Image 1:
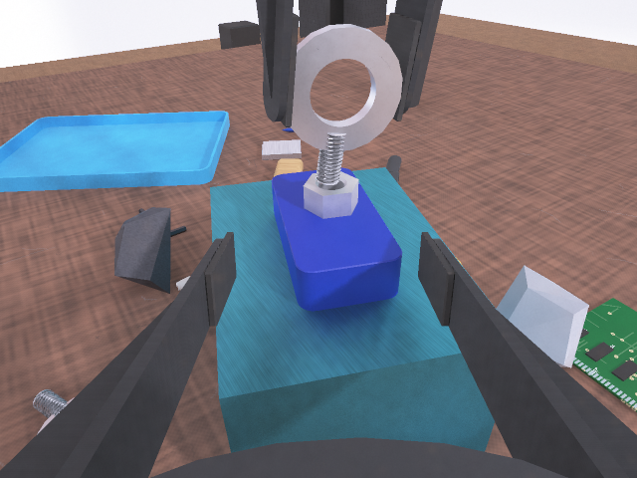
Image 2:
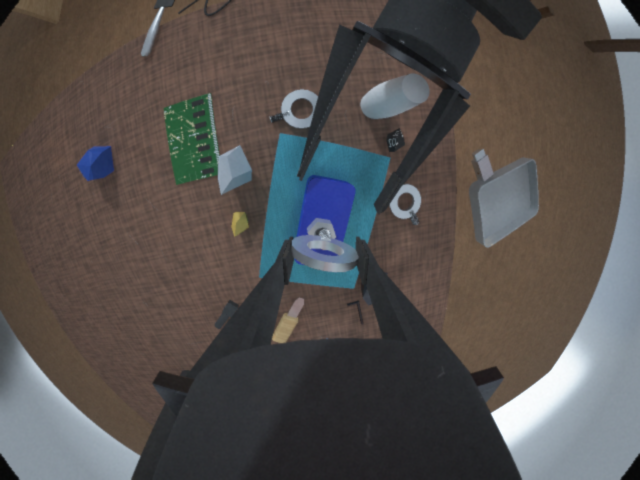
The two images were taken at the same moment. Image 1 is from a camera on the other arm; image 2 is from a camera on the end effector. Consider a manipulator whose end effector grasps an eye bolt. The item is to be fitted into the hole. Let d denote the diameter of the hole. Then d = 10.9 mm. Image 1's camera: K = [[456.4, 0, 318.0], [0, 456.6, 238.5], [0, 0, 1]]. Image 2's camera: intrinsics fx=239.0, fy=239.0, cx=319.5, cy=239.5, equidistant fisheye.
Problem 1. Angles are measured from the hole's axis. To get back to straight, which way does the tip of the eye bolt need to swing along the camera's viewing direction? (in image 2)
Toward the camera
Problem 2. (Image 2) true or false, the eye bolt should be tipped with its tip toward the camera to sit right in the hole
true
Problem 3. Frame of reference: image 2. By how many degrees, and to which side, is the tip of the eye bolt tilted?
7° to the right
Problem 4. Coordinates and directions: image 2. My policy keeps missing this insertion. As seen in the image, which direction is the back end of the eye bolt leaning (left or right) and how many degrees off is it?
Left, 7 degrees
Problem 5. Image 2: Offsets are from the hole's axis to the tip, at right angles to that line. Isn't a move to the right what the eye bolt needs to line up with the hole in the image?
No
